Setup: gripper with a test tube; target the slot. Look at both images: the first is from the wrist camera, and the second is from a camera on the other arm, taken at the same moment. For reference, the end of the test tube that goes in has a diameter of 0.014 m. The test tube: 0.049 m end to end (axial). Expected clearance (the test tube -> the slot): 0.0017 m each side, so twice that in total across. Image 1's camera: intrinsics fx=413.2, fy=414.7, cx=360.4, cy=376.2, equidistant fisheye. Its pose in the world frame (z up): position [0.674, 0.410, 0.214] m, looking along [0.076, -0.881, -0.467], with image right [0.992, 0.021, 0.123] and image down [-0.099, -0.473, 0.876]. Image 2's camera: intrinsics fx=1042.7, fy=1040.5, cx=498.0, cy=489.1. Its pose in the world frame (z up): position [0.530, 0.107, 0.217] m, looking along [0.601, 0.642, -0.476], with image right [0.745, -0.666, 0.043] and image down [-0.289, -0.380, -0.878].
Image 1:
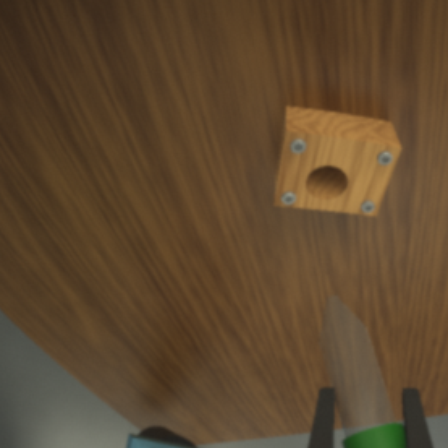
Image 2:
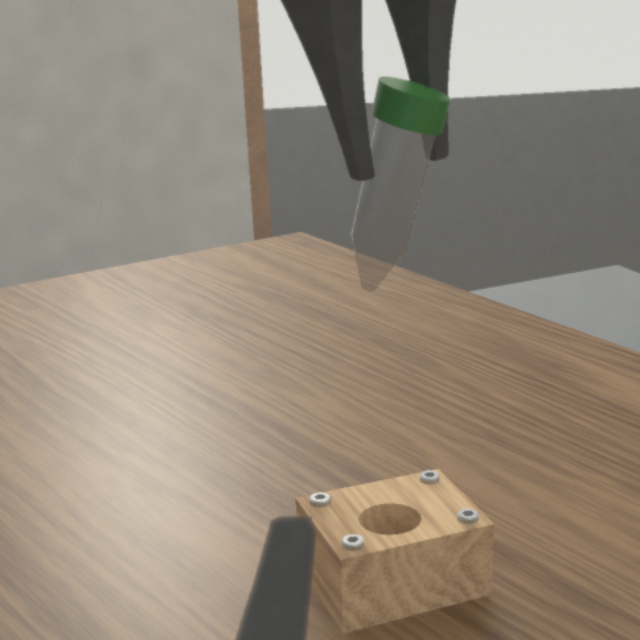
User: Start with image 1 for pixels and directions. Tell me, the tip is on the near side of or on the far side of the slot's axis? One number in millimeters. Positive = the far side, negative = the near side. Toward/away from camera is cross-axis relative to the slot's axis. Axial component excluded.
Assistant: -4.7

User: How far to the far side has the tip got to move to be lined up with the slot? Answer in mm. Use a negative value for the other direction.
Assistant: 4.7

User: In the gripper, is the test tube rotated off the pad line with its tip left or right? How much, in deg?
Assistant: 16° left

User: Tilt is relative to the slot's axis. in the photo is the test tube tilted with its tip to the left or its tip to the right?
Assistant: left

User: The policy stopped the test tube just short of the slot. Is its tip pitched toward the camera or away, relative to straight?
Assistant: Its tip is pitched toward the camera.

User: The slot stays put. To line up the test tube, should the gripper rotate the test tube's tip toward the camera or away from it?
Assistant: Rotate the tip 10° away from the camera.
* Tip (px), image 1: (332, 298)
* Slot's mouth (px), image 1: (326, 183)
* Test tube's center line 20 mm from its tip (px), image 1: (350, 359)
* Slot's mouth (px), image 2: (390, 518)
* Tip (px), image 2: (368, 288)
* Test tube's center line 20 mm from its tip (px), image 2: (386, 211)
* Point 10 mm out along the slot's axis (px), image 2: (389, 487)
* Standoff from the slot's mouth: 65.5 mm
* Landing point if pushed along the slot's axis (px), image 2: (372, 515)
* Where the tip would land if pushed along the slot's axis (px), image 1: (319, 174)
